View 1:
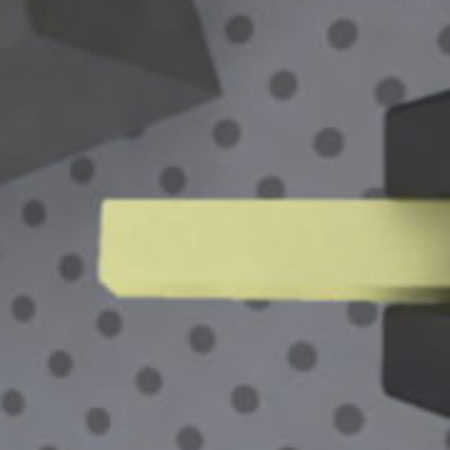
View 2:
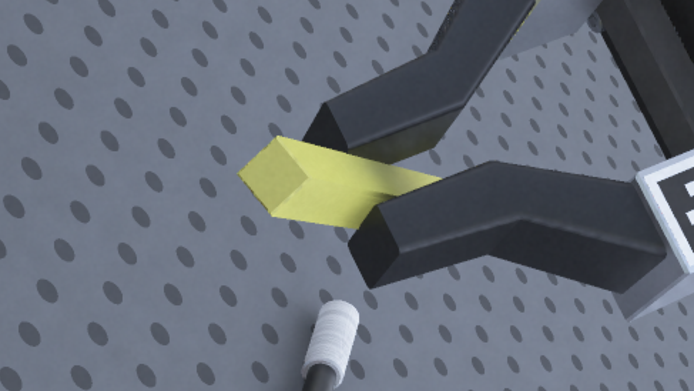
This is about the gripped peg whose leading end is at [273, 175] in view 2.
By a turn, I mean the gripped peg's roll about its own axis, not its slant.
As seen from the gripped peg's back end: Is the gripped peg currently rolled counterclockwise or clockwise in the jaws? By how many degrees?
13° clockwise
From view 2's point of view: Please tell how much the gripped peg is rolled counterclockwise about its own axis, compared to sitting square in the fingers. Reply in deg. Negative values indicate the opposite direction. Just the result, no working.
13
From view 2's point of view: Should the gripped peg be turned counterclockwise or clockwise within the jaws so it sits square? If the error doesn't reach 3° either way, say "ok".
clockwise
